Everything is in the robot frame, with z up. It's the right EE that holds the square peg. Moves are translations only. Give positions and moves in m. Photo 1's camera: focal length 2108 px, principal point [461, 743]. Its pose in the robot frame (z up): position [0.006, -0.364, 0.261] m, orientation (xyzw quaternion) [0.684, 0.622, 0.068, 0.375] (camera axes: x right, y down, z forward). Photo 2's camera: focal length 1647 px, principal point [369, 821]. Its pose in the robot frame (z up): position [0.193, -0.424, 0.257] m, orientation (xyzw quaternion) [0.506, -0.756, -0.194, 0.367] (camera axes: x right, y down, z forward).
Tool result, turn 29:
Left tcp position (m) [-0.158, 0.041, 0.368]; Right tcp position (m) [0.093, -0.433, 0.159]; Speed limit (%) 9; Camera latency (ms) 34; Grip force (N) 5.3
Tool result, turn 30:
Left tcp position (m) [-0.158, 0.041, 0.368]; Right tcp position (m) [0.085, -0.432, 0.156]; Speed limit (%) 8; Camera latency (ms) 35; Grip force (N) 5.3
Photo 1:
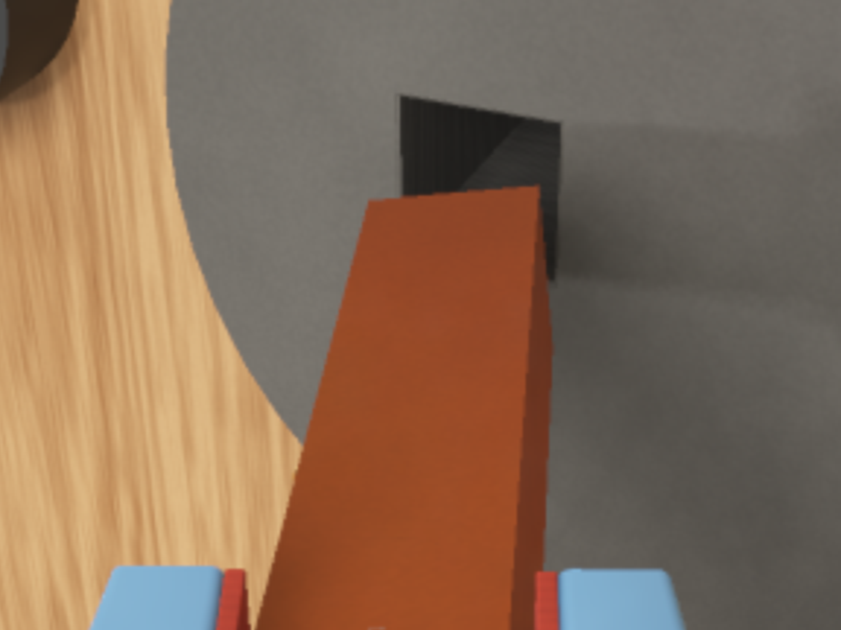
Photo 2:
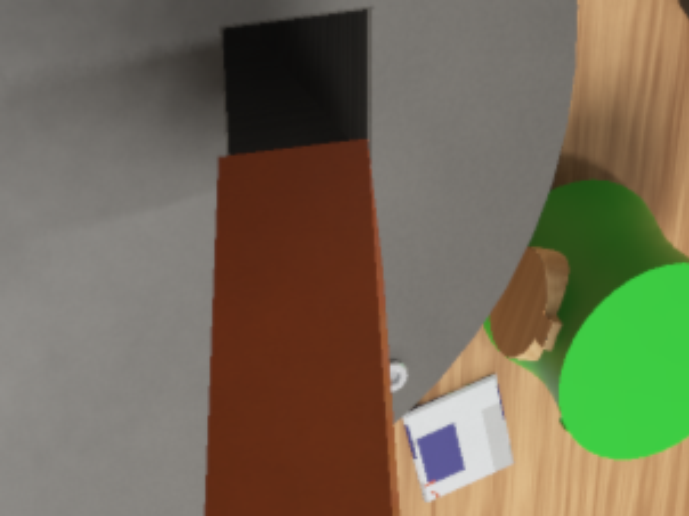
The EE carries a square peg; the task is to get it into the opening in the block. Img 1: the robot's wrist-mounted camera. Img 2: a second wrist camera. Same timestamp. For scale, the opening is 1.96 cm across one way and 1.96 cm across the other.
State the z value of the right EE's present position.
0.156 m
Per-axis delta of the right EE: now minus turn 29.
[-0.008, 0.001, -0.003]
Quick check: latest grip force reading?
5.3 N
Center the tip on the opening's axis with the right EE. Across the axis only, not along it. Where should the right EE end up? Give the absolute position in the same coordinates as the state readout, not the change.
[0.086, -0.441, 0.156]
